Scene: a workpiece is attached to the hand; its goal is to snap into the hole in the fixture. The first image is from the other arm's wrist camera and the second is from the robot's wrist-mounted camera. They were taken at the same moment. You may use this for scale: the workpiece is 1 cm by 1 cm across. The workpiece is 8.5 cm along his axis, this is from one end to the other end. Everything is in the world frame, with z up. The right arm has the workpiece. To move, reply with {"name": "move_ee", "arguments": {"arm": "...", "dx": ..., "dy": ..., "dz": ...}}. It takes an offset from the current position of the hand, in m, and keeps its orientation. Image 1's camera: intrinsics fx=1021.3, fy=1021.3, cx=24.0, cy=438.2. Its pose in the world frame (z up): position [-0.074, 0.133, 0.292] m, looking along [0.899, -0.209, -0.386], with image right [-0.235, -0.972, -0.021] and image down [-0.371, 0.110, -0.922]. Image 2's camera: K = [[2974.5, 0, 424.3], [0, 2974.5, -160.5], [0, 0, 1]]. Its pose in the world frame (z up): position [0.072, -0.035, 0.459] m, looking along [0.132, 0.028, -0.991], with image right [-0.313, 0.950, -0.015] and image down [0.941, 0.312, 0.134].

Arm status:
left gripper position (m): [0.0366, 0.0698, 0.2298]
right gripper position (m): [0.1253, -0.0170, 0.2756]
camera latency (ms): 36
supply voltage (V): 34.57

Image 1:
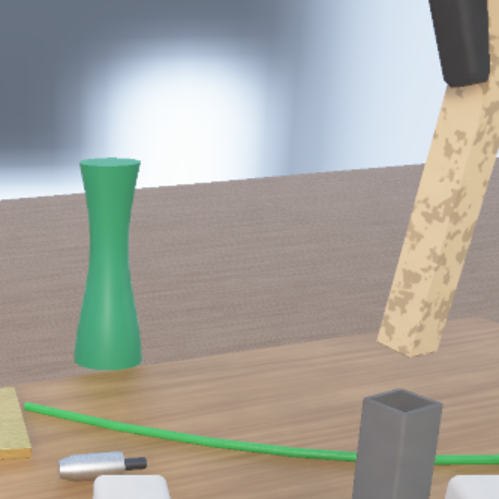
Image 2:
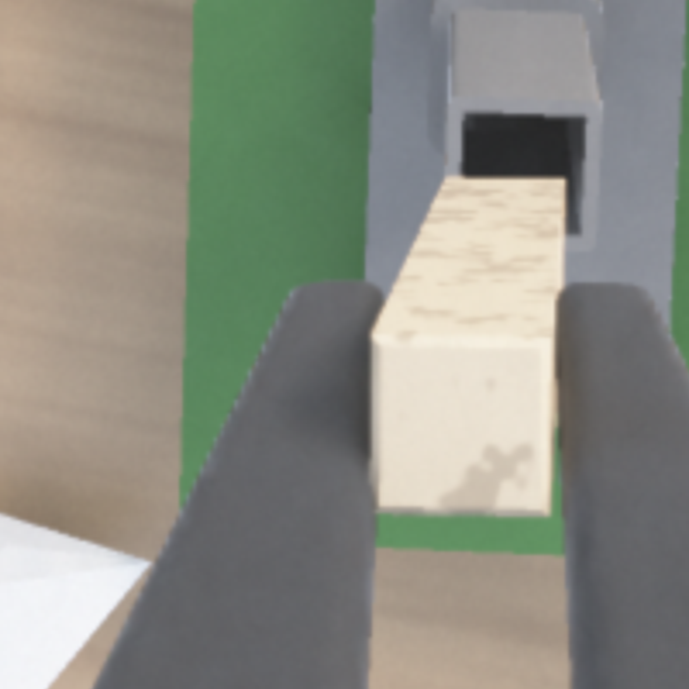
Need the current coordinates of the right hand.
[0.1253, -0.0170, 0.2756]
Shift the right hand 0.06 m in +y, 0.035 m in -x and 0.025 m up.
{"name": "move_ee", "arguments": {"arm": "right", "dx": -0.0350, "dy": 0.0600, "dz": 0.0250}}
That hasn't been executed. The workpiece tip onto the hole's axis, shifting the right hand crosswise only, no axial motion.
{"name": "move_ee", "arguments": {"arm": "right", "dx": -0.0027, "dy": 0.0009, "dz": 0.0000}}
